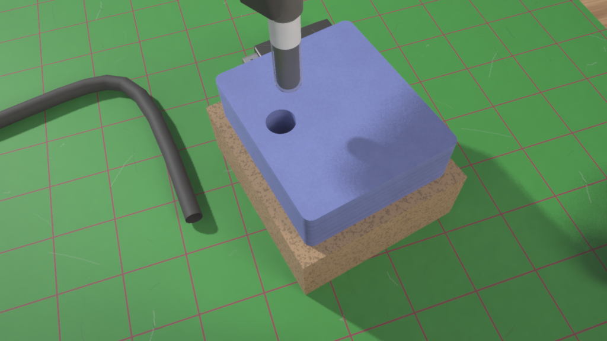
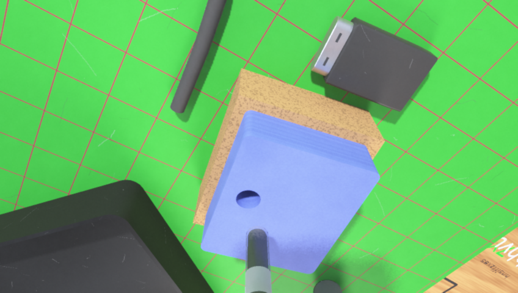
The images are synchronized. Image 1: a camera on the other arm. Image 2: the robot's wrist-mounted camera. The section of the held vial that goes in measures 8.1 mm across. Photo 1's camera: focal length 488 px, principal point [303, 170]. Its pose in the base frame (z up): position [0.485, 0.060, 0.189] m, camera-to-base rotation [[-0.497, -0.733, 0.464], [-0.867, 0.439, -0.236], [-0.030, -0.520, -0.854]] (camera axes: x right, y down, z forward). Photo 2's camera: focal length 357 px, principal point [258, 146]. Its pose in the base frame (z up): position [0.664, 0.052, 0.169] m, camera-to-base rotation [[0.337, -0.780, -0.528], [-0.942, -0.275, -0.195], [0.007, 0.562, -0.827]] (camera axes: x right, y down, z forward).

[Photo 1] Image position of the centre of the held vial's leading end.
[288, 83]
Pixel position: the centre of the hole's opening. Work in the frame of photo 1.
[280, 121]
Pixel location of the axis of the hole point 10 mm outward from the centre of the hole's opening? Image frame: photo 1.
[278, 101]
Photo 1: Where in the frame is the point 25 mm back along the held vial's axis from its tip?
[283, 15]
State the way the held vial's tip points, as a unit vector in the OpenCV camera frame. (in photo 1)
[0.02, 0.53, 0.85]
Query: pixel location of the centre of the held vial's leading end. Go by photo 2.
[257, 232]
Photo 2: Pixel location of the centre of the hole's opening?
[248, 199]
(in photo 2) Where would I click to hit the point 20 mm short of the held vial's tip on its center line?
[258, 281]
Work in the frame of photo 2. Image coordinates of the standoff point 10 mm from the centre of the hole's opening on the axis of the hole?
[247, 217]
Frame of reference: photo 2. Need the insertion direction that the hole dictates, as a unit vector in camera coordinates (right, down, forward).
[-0.01, -0.56, 0.83]
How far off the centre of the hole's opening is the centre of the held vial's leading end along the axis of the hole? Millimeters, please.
16.0 mm
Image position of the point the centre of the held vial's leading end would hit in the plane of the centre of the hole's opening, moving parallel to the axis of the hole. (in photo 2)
[257, 202]
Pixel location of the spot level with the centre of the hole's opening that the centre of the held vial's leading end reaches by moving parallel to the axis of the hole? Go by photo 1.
[291, 117]
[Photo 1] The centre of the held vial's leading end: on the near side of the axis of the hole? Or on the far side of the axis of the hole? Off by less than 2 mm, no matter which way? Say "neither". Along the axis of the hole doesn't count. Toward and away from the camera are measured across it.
neither
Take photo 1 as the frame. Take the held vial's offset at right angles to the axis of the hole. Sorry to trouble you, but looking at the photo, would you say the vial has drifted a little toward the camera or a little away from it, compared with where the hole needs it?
away
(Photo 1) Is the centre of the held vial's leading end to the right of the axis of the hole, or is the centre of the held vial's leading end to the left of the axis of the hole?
right
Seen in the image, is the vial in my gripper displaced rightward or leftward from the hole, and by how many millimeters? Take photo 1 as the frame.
Rightward, 3.5 mm
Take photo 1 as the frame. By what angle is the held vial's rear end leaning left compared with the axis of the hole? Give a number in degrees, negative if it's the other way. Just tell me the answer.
-1
